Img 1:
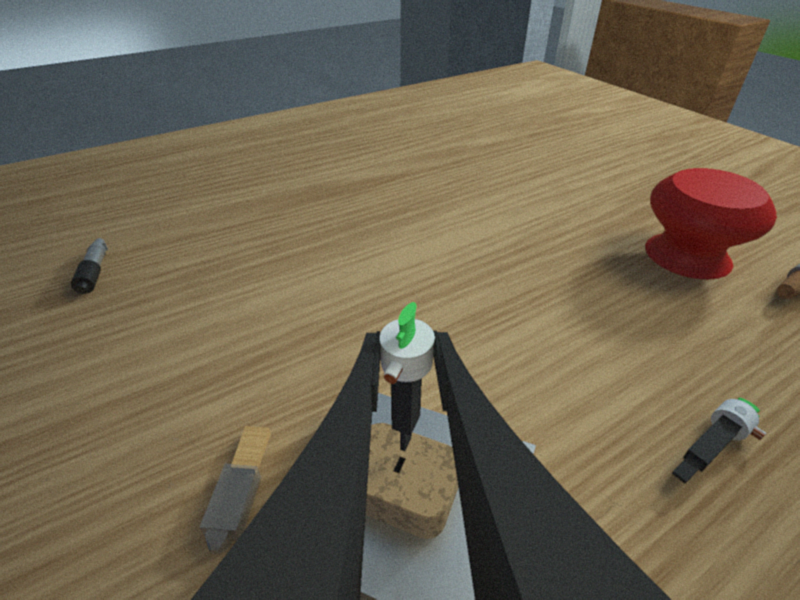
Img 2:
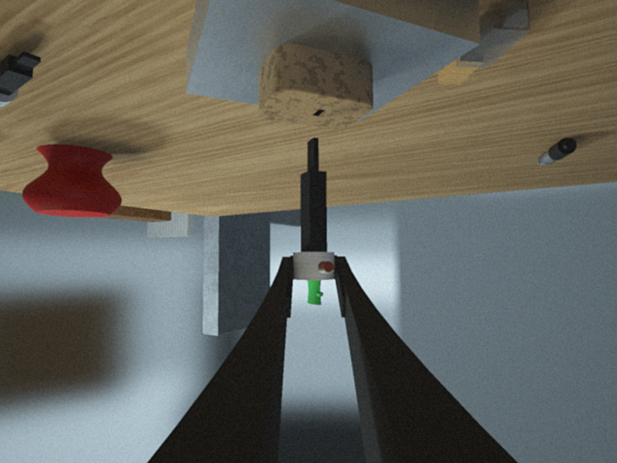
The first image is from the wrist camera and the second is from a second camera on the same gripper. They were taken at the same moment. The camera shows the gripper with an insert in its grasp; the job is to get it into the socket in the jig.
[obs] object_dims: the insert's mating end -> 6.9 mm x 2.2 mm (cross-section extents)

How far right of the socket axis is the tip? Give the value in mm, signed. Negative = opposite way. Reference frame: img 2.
-2.6
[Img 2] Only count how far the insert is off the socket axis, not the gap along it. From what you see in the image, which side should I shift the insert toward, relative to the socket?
The right
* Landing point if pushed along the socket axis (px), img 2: [312, 114]
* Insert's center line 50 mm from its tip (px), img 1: [406, 357]
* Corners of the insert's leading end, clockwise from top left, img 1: [406, 436], [411, 438], [405, 452], [399, 450]
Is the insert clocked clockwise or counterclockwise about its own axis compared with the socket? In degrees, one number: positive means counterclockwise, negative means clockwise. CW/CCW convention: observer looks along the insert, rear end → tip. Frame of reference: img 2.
0
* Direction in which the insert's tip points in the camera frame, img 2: [-0.01, -1.00, 0.07]
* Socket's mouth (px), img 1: [399, 464]
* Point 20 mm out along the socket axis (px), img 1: [399, 436]
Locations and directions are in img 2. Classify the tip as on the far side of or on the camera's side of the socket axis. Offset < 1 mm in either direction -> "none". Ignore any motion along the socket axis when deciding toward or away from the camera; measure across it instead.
Far side
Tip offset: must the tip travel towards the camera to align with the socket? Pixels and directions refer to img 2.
Yes
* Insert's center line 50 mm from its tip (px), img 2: [313, 256]
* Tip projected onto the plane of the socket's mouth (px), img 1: [405, 459]
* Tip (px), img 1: [405, 444]
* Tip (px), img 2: [312, 139]
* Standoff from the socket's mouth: 11.1 mm
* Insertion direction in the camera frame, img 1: [0.00, 0.76, 0.65]
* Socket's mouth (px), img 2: [318, 112]
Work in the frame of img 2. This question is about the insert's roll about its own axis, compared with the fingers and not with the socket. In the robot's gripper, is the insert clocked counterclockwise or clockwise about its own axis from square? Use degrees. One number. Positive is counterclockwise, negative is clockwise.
-23
